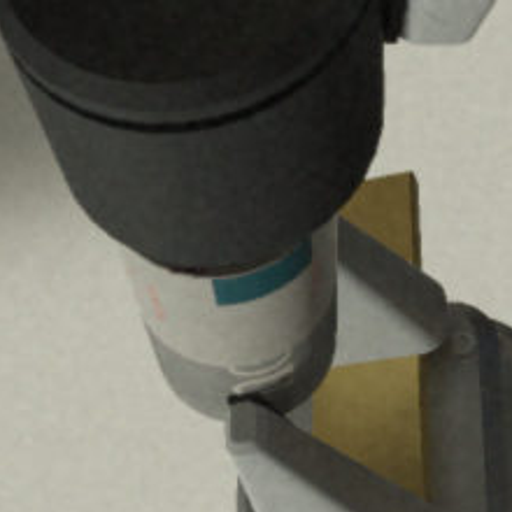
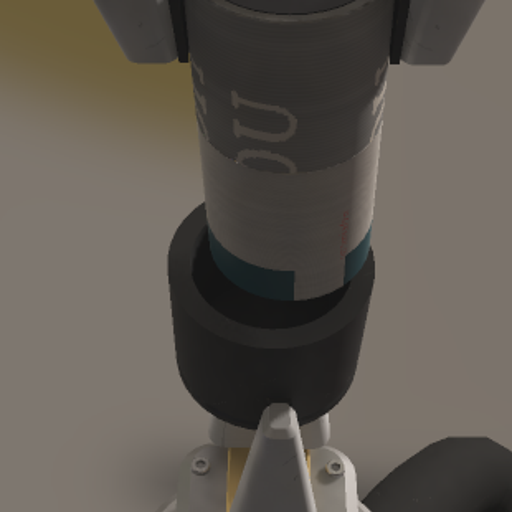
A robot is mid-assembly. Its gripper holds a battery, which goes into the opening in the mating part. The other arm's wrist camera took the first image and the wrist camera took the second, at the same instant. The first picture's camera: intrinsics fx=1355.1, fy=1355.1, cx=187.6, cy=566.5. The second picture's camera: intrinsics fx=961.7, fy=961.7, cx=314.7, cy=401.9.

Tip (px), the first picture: (215, 165)
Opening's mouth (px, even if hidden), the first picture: (217, 115)
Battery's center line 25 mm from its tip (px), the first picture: (232, 264)
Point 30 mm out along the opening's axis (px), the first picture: (247, 252)
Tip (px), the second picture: (289, 239)
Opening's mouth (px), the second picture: (272, 261)
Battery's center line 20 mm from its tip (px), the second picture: (289, 145)
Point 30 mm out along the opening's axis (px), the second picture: (279, 126)
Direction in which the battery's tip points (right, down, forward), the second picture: [-0.02, 0.54, 0.84]
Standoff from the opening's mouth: 4.9 mm
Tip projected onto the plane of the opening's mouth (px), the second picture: (288, 258)
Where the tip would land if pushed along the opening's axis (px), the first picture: (209, 139)

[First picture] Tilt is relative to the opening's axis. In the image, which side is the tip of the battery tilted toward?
Right

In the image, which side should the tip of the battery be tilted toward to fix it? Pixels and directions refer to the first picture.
Left

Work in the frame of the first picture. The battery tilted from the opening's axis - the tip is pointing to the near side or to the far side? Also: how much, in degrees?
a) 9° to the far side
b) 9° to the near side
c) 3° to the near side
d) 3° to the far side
c

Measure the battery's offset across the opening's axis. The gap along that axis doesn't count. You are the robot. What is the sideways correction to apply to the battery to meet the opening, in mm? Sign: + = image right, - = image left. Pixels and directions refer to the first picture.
+1.3 mm

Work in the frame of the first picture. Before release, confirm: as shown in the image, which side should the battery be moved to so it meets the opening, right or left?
Right

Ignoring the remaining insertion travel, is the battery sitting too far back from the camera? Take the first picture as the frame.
No.

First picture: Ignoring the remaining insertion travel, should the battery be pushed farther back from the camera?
Yes.

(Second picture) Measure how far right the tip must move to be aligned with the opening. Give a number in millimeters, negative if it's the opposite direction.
-2.7

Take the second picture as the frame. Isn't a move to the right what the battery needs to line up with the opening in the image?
No
